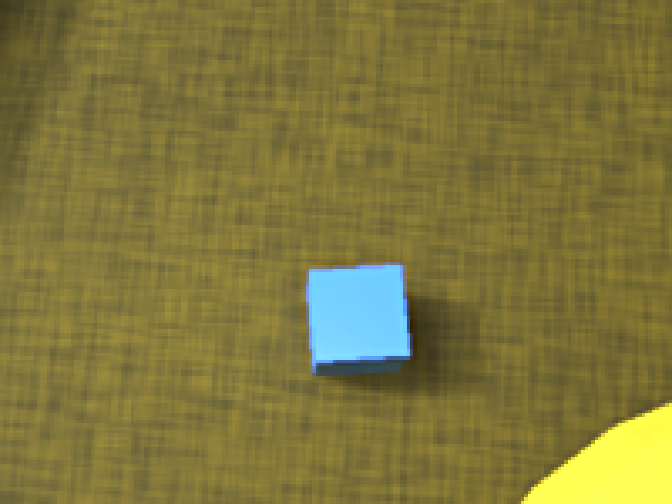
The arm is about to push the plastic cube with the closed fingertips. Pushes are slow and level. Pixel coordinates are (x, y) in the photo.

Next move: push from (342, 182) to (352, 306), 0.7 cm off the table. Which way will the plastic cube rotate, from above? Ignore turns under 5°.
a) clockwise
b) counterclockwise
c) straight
c
